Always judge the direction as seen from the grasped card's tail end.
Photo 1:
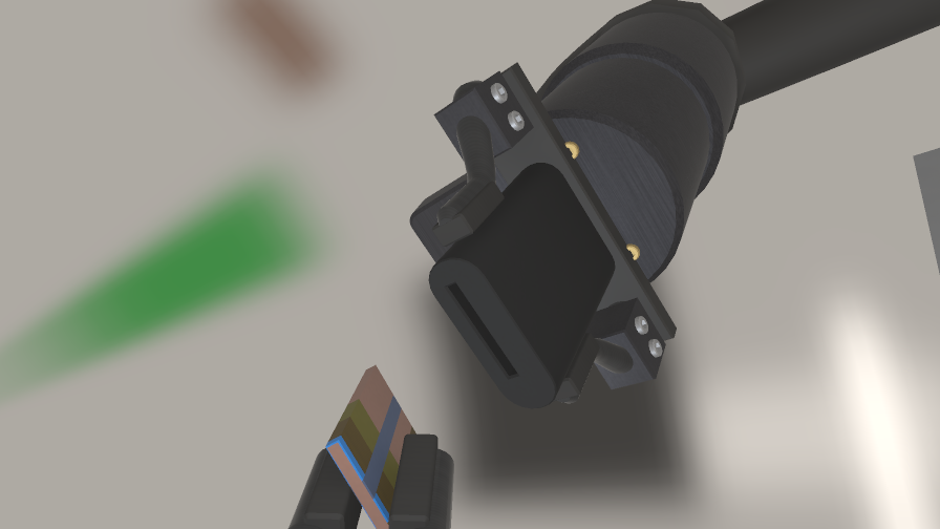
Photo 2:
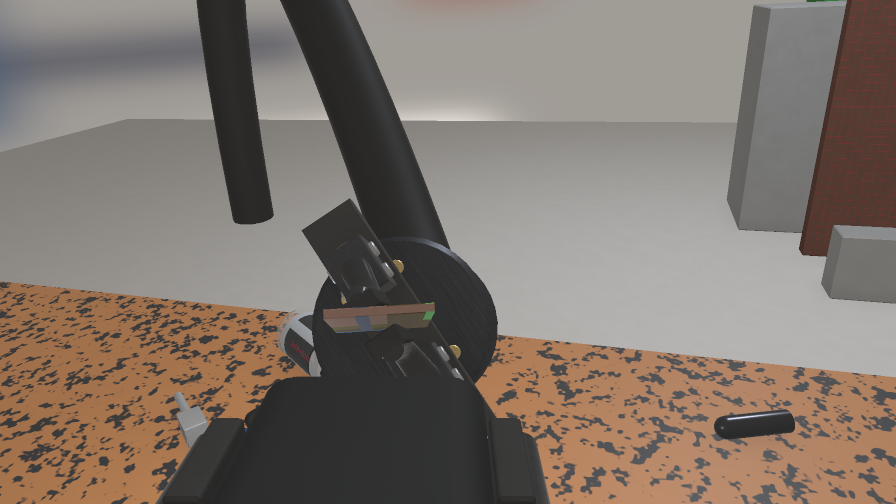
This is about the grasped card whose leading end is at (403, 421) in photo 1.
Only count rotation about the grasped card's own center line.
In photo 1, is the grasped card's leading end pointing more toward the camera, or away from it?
away
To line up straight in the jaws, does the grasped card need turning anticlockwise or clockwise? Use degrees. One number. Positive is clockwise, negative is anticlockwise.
30
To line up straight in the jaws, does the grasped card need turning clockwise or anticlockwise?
clockwise
